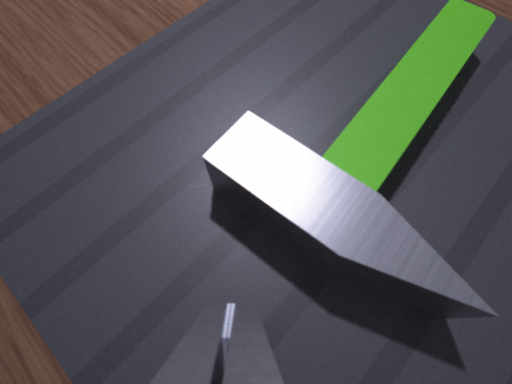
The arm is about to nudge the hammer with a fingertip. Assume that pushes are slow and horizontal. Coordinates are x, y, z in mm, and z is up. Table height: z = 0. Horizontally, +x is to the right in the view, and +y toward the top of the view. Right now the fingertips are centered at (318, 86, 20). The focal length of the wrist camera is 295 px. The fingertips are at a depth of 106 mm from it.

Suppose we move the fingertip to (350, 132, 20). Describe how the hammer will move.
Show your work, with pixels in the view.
The push goes from (232, 320) to (311, 201).
In the view, it goes mostly up.
The center of mass is at (320, 198). Projected to the push's height, it's at (322, 193).
The push's line passes through the center of mass.
Pushing up, through the center of mass, slides it with almost no turn.
Answer: It slides along with almost no turn.
